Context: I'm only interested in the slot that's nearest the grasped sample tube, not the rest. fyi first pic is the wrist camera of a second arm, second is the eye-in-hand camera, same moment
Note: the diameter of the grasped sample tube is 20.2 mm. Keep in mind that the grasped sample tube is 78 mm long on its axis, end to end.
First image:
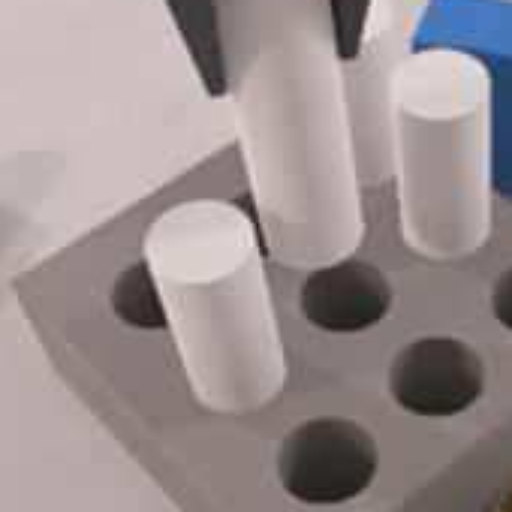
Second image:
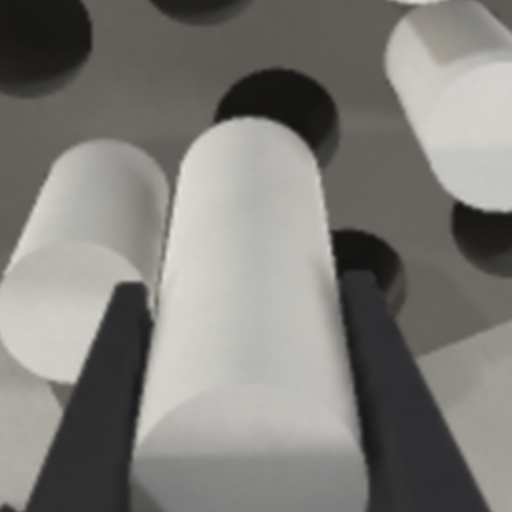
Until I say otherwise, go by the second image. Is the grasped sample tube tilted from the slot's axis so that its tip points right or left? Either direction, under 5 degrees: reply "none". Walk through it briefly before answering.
Tip at [249, 182]
50 mm back along its center line: [249, 339]
If it were straight, that would be at [255, 336]
The difference has a component of 6.8 px left
At about 9.47 px/mm, that's 6.8 / 9.47 = 0.7 mm
Its tail end leans asin(0.7 / 50) = 1° that way, so its tip points right
=> none
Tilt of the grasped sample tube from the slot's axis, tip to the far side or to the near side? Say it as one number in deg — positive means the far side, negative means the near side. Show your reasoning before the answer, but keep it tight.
If it were straight, the grasped sample tube would be seen about 19° from end-on
It's seen about 19° from end-on
Its tail end leans 19 - 19 = 0°
=> 0
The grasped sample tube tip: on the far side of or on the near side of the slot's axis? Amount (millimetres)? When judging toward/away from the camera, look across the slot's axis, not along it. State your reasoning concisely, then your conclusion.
The second image: tip at [249, 182], slot at [276, 130]
The first image: tip at [314, 234], slot at [345, 295]
Let g be the gap along the axis, d the offset away from the second image's camera, and s the offset to the right in the second image
s ≈ -4.8 mm
In the second image it looks 7.1 mm out along the axis: 0.29 g + 0.96 d + 0.04 s = 7.1
In the first image it looks 13.4 mm out along the axis: 0.62 g - 0.76 d + 0.19 s = 13.4
Solving: g = 23.6 mm, d = 0.5 mm
=> 0.5 mm to the far side
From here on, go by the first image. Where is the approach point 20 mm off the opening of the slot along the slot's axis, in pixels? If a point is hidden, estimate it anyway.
[336, 236]
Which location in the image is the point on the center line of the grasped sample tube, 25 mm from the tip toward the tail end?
[297, 148]
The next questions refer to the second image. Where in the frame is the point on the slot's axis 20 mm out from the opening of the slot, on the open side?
[281, 169]
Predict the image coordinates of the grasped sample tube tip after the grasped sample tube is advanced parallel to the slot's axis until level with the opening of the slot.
[247, 135]
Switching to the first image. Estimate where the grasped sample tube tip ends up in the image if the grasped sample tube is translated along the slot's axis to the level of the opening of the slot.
[326, 304]
